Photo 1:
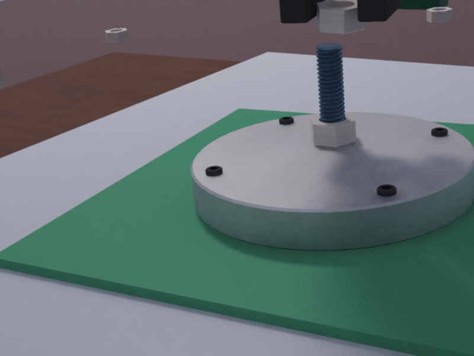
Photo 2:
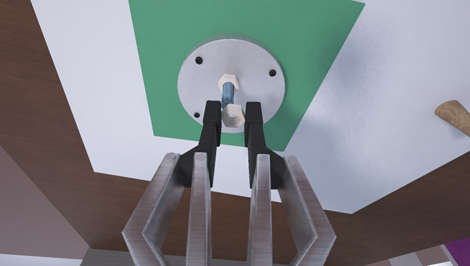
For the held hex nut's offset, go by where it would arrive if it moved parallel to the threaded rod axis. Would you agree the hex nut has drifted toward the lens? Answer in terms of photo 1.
Yes
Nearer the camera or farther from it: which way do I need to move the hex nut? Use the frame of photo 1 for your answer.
Farther from it.
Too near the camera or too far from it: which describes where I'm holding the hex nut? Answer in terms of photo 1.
Too near the camera.
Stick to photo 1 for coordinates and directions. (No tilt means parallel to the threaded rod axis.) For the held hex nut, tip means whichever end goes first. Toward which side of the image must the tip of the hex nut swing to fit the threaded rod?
Right
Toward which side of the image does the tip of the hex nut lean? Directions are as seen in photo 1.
Left
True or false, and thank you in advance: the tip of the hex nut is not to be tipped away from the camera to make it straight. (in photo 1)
True
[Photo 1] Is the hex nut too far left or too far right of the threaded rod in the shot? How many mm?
Right, 4.5 mm
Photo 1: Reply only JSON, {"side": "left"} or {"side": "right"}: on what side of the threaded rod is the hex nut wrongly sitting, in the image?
{"side": "right"}
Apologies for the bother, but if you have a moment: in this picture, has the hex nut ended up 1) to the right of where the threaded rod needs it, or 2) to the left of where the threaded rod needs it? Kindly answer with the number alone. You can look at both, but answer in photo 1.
1
